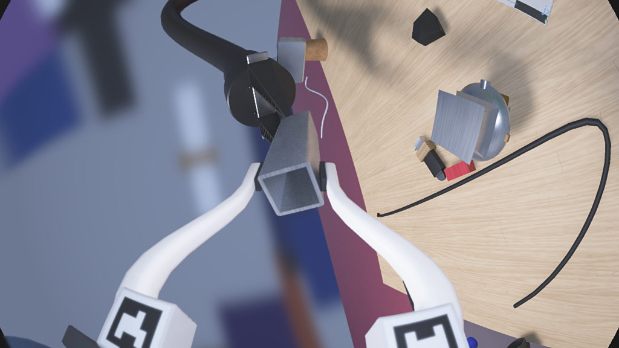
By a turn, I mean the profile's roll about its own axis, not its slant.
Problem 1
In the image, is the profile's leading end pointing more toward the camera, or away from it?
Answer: Away
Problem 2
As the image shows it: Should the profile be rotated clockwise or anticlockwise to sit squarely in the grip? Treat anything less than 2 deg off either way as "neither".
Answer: Clockwise
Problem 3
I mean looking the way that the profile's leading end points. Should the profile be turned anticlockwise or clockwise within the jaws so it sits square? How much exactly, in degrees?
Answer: 18 deg clockwise
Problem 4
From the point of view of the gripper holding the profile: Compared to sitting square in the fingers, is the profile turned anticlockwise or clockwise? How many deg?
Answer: 18 deg anticlockwise
